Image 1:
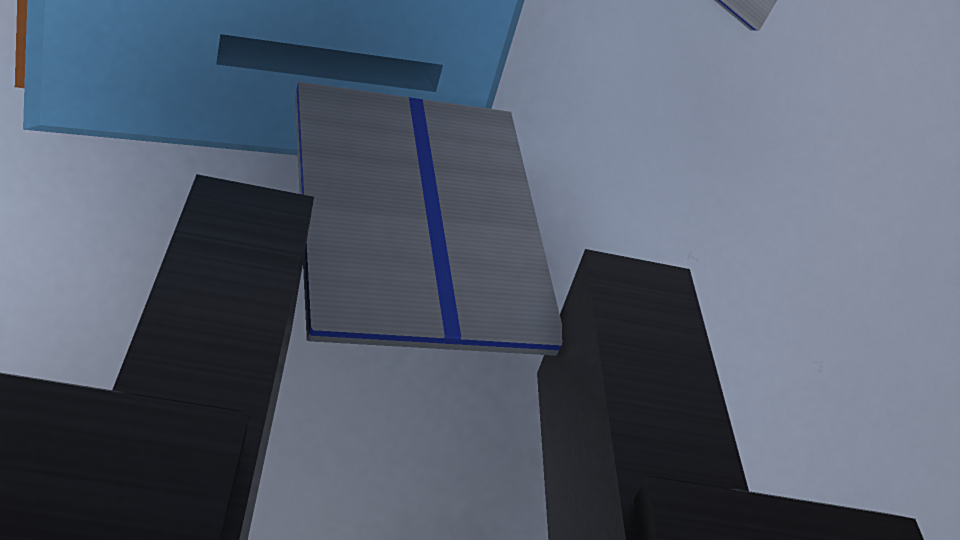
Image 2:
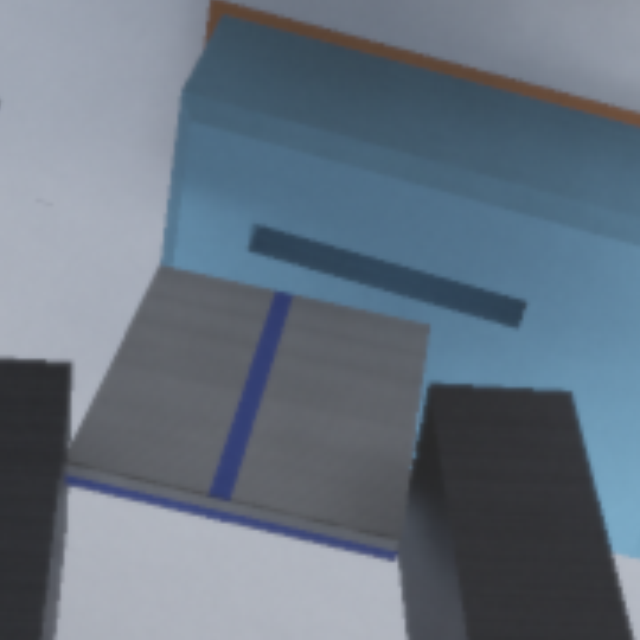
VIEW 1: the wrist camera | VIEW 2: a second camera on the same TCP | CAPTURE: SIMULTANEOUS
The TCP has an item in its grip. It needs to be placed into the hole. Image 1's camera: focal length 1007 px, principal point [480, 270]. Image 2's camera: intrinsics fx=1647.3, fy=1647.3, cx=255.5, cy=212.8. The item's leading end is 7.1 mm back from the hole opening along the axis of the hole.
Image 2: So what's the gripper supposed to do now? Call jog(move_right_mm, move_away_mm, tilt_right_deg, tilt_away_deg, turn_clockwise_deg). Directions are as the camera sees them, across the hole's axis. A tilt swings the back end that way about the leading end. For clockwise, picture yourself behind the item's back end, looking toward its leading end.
jog(6.8, -0.3, -3, 16, 1)
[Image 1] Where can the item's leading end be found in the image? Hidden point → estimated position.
[405, 103]
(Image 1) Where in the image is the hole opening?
[333, 64]
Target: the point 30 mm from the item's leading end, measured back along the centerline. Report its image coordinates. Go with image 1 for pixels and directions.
[438, 325]
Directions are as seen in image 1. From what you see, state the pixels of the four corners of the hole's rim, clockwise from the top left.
[220, 34], [443, 64], [435, 92], [216, 64]
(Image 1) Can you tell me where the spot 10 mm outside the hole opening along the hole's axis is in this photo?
[351, 105]
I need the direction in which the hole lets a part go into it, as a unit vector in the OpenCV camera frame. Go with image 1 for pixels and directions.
[-0.30, -0.58, 0.76]
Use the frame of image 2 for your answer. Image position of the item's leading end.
[292, 303]
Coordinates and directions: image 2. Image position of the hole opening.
[384, 275]
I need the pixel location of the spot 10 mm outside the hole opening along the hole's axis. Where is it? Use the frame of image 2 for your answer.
[359, 351]
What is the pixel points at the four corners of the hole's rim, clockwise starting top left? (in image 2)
[251, 222], [528, 301], [518, 329], [247, 251]
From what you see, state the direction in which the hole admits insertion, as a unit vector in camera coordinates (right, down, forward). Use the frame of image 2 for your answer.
[0.27, -0.61, 0.74]
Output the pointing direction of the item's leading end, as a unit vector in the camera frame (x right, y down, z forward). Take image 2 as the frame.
[0.16, -0.40, 0.90]
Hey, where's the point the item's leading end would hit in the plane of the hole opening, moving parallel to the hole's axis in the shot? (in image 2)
[312, 252]
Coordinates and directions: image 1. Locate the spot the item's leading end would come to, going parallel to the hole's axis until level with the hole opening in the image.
[391, 74]
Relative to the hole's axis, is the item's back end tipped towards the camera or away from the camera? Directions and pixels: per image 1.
Away
